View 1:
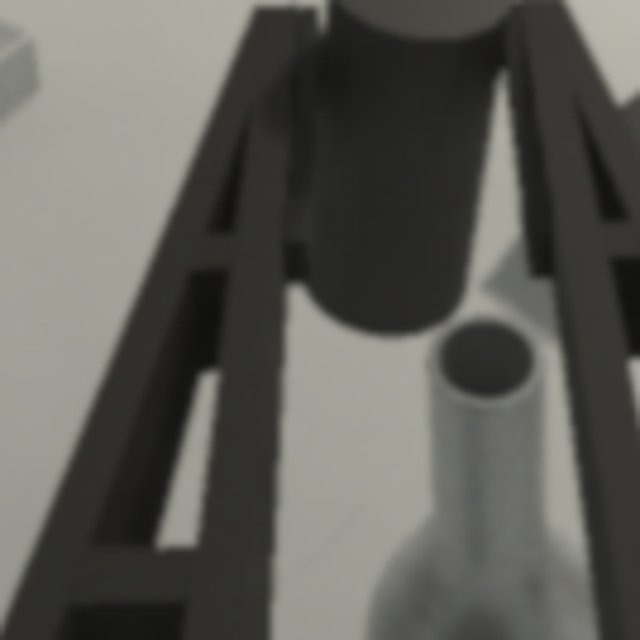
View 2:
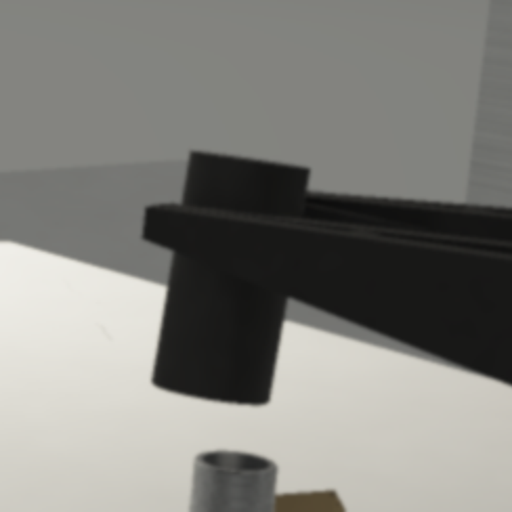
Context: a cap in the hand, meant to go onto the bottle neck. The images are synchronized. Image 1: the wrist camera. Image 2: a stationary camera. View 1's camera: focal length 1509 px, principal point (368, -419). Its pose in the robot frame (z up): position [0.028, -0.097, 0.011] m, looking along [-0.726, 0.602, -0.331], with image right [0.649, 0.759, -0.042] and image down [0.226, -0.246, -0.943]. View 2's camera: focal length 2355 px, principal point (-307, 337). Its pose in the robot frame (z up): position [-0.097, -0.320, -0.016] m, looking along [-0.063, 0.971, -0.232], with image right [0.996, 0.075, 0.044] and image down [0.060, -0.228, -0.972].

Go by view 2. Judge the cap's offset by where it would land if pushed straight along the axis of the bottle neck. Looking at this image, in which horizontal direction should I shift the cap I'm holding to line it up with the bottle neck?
To the right.
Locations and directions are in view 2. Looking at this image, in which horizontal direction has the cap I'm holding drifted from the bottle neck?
To the left.
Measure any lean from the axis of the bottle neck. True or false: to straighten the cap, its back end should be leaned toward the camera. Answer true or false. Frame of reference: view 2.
true
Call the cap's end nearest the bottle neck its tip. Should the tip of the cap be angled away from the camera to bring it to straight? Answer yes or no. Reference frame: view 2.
yes
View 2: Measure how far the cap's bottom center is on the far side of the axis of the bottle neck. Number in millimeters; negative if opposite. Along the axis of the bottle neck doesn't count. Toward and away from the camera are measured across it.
-7.6
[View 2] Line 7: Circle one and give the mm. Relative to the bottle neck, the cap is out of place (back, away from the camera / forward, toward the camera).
Forward, toward the camera, 7.6 mm
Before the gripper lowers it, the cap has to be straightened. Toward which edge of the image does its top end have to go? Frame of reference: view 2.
Left
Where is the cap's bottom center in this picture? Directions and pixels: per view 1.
(383, 272)
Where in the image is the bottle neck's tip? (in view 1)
(486, 358)
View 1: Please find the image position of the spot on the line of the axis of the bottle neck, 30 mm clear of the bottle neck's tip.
(479, 74)
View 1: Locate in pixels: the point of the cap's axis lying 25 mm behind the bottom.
(415, 26)
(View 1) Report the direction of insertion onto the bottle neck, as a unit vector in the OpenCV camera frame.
[0.04, 0.94, 0.33]
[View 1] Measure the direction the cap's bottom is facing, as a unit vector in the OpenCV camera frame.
[-0.10, 0.94, 0.33]
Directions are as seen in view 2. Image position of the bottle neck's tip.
(236, 461)
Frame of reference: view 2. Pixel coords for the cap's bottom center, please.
(209, 393)
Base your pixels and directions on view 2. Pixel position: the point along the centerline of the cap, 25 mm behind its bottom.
(244, 193)
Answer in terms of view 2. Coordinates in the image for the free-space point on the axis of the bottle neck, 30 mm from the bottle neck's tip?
(259, 230)
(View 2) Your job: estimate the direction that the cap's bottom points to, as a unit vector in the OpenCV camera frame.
[-0.14, 0.98, 0.13]
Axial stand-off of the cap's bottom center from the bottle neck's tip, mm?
10.4 mm
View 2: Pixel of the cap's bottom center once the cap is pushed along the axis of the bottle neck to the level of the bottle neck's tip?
(201, 474)
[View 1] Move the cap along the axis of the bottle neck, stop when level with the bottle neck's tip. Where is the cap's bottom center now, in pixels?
(387, 366)
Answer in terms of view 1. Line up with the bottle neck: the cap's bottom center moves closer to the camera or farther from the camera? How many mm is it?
farther, 0.6 mm
